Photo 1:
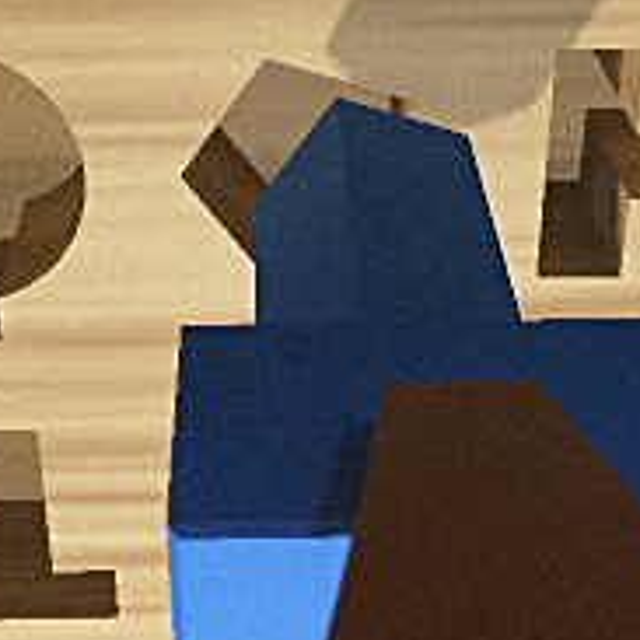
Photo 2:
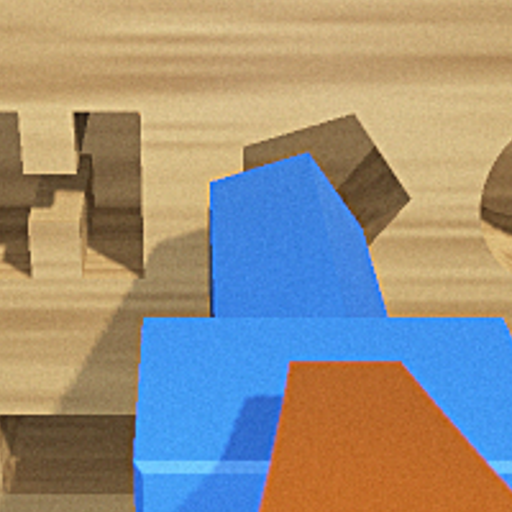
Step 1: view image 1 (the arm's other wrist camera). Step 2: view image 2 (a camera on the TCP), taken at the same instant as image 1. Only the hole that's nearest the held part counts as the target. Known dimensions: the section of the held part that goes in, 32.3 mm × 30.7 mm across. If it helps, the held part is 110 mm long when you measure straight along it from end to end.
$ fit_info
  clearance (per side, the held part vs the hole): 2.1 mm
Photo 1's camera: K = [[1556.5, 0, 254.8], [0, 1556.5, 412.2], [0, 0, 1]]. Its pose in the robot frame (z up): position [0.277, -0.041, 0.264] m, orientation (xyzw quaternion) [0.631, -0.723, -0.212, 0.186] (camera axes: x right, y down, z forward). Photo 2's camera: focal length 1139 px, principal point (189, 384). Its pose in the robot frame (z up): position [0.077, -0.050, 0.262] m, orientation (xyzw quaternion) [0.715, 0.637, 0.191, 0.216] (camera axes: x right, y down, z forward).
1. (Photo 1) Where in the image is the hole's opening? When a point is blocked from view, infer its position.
(306, 173)
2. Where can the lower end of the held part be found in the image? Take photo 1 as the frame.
(371, 200)
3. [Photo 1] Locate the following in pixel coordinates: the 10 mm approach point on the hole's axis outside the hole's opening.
(308, 201)
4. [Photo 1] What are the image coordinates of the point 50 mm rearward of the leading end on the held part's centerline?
(397, 380)
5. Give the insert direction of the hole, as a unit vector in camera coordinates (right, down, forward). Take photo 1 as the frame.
[0.00, -0.54, 0.84]
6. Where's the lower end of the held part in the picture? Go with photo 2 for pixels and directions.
(277, 228)
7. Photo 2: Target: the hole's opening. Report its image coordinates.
(317, 198)
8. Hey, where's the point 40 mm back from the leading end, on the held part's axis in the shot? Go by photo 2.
(292, 329)
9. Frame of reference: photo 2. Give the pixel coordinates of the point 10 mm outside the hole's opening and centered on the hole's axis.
(322, 219)
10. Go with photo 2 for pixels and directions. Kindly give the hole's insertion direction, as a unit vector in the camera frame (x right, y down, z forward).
[0.00, -0.55, 0.83]
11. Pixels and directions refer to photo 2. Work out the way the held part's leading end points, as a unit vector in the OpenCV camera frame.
[0.00, -0.55, 0.84]
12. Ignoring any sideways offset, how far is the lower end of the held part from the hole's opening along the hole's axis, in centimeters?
1.2 cm
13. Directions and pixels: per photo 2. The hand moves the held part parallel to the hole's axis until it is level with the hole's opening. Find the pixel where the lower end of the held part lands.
(273, 203)
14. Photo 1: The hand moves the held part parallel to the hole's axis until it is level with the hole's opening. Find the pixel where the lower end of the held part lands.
(366, 166)
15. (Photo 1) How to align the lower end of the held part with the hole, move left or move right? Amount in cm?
left, 0.9 cm
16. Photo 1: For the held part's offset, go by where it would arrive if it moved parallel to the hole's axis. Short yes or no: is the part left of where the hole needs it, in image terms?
No
